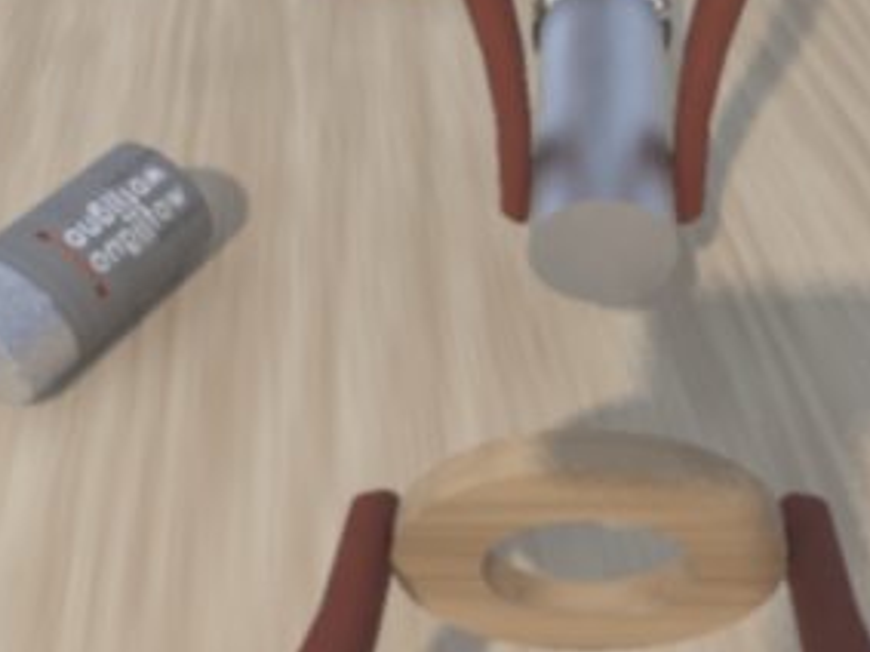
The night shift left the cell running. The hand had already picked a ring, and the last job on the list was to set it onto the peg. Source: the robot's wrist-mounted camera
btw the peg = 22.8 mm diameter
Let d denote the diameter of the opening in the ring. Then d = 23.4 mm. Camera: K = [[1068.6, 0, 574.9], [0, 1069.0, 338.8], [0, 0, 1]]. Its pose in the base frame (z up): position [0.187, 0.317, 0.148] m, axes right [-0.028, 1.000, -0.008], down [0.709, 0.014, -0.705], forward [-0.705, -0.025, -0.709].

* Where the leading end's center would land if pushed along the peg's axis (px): (590, 193)
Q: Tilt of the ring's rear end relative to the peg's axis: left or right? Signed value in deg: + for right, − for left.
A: 0.0
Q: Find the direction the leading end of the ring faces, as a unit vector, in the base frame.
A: [-0.99, -0.01, 0.11]
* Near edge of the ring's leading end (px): (587, 426)
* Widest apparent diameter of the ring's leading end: 386 px
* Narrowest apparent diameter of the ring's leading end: 187 px
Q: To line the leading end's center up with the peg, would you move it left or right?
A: Right
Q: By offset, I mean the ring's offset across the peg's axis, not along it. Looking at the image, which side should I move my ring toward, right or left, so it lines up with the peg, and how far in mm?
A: Right, 2 mm
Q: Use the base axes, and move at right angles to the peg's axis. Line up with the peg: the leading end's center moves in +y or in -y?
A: +y
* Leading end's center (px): (589, 533)
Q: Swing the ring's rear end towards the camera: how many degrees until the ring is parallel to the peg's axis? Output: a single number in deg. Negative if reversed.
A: 0.0
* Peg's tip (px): (602, 254)
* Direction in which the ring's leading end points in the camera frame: [0.01, -0.78, 0.63]
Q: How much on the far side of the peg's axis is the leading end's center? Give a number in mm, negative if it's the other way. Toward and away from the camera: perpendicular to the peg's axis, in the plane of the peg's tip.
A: -13
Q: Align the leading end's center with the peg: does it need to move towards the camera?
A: No
